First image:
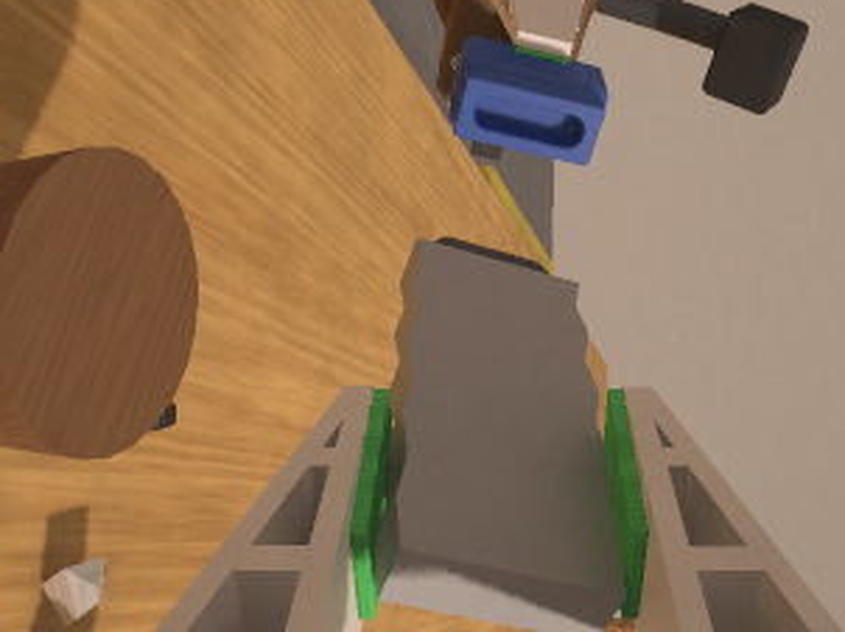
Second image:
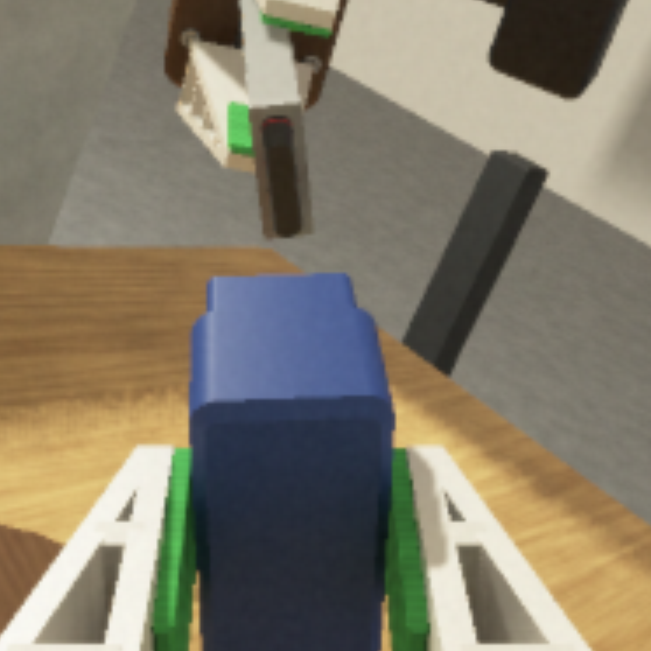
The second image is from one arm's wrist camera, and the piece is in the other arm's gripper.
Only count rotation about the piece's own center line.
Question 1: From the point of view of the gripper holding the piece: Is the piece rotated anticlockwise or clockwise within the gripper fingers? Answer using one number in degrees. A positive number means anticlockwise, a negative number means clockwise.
-19.8

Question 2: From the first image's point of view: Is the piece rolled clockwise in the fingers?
yes

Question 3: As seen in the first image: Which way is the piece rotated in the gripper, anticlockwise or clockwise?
clockwise
